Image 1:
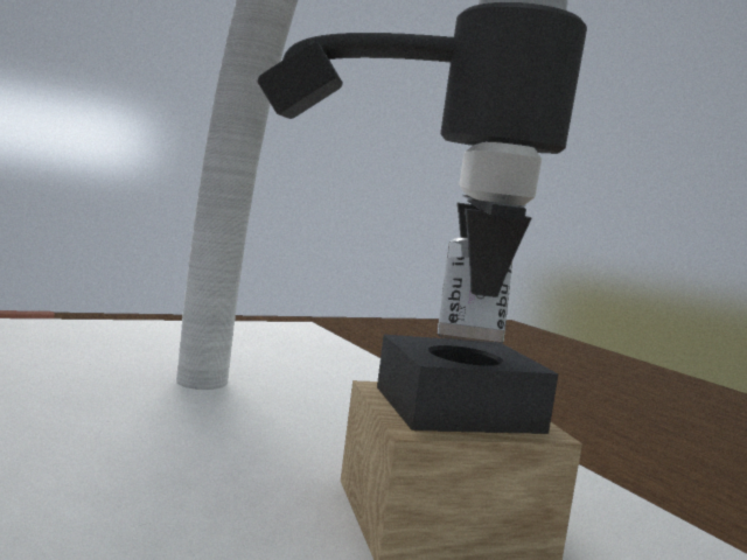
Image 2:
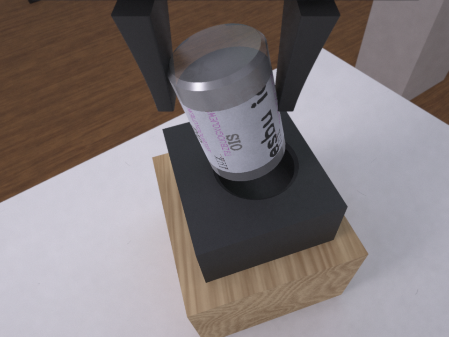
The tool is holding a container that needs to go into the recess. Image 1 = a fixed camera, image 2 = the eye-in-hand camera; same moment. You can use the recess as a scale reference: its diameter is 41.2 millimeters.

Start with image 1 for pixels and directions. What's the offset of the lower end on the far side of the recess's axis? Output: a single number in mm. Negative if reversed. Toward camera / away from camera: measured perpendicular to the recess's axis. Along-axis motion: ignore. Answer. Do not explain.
+4.3
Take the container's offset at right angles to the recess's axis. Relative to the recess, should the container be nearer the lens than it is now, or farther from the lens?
Nearer
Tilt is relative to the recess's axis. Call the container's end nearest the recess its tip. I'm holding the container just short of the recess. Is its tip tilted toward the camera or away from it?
Toward the camera.
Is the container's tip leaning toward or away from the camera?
It's leaning toward the camera.
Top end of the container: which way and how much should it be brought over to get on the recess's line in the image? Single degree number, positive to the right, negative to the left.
2°
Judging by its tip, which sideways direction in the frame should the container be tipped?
Left
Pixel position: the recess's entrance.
(465, 355)
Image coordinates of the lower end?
(469, 341)
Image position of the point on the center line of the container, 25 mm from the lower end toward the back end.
(474, 299)
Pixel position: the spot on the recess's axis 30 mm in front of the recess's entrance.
(472, 305)
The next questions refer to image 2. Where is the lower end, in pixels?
(247, 151)
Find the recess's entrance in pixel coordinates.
(255, 163)
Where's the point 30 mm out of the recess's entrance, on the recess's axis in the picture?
(254, 122)
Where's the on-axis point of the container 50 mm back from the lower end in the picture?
(220, 71)
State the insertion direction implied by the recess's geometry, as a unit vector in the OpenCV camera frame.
[0.08, 0.61, 0.79]
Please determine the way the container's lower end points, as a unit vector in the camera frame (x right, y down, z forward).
[0.26, 0.59, 0.76]
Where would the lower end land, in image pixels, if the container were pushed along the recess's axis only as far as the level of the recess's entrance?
(247, 161)
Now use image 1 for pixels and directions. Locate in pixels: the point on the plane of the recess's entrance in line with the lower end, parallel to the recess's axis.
(467, 353)
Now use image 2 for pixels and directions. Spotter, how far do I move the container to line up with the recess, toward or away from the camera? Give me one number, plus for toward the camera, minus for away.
+1.8 mm
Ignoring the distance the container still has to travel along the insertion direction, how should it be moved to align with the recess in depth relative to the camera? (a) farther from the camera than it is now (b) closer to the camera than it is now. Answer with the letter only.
b
